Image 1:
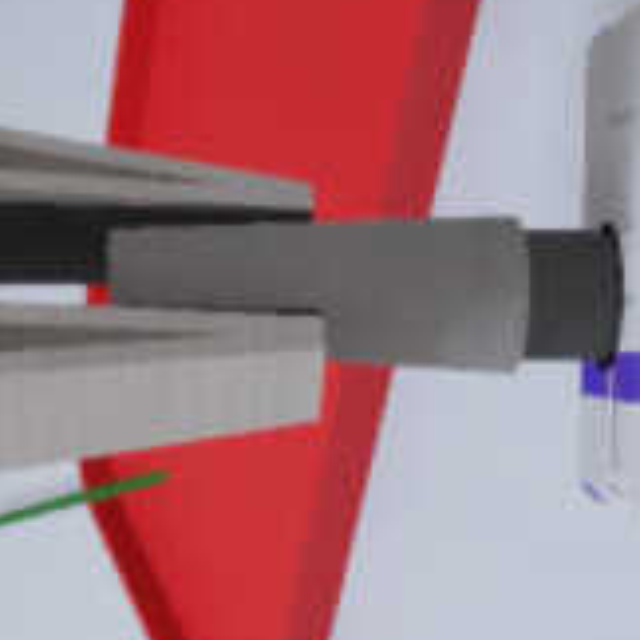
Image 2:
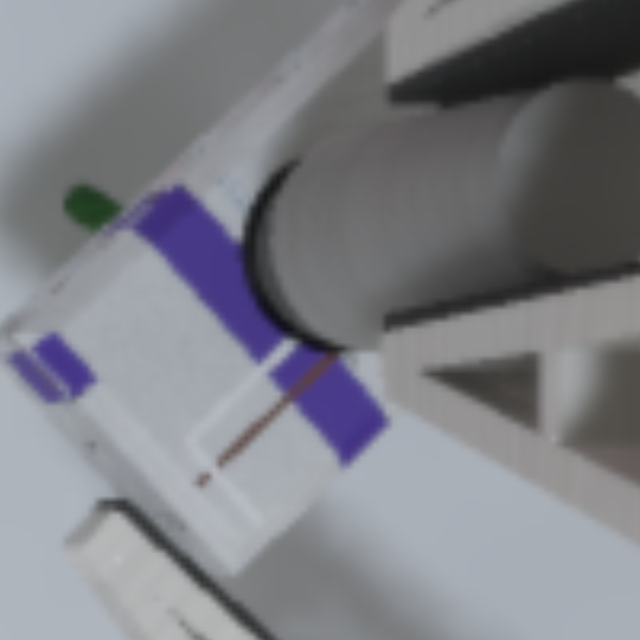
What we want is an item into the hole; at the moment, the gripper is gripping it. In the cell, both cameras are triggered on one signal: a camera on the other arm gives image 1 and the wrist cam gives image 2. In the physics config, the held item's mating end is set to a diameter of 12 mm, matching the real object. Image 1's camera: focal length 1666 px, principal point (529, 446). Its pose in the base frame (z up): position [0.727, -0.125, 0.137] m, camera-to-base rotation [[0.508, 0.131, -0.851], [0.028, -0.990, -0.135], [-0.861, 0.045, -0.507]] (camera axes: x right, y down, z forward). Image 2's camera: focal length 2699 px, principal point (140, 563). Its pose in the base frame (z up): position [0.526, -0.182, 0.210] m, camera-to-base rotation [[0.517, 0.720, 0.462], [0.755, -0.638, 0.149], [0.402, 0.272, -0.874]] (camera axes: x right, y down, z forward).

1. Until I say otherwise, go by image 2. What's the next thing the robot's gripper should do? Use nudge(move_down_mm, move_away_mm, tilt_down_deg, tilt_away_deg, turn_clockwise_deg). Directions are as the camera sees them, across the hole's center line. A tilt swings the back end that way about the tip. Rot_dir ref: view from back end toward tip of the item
nudge(0.0, 0.0, 0, 0, 0)
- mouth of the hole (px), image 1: (604, 296)
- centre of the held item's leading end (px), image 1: (603, 296)
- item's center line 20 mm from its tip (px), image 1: (384, 292)
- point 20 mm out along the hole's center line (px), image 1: (385, 292)
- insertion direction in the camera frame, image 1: [0.98, 0.00, 0.21]
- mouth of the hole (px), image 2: (340, 251)
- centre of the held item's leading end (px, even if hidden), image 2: (341, 251)
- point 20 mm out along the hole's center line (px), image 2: (438, 222)
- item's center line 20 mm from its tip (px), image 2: (439, 222)
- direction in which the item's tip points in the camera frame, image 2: [-0.22, -0.03, 0.98]
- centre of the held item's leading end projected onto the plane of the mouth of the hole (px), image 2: (340, 251)
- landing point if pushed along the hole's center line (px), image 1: (604, 296)
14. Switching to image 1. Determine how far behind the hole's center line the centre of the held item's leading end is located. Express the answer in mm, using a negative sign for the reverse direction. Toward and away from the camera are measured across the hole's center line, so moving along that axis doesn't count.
0.0
